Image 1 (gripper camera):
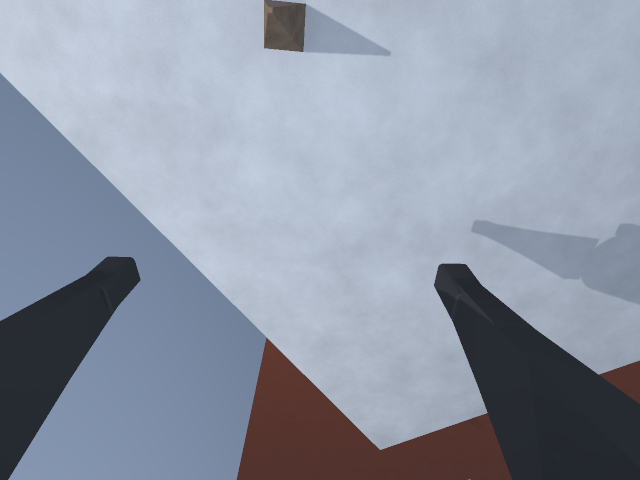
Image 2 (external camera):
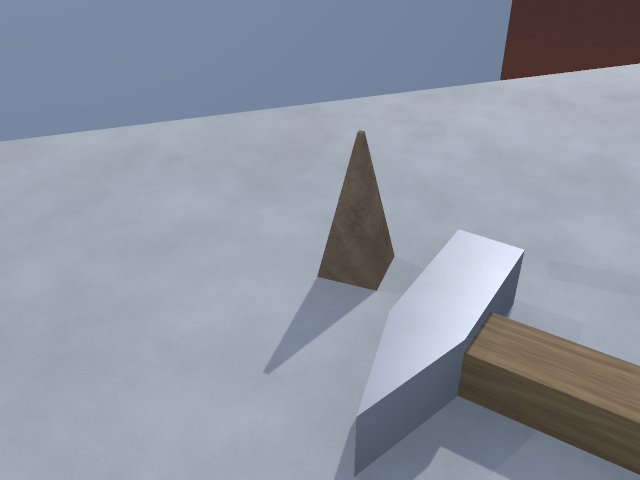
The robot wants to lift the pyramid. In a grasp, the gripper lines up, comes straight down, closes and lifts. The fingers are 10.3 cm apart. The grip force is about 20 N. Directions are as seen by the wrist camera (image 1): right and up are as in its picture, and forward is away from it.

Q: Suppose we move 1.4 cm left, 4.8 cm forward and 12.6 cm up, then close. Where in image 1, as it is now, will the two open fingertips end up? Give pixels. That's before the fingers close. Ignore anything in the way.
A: (165, 7) and (371, 12)

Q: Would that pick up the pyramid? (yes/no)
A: no
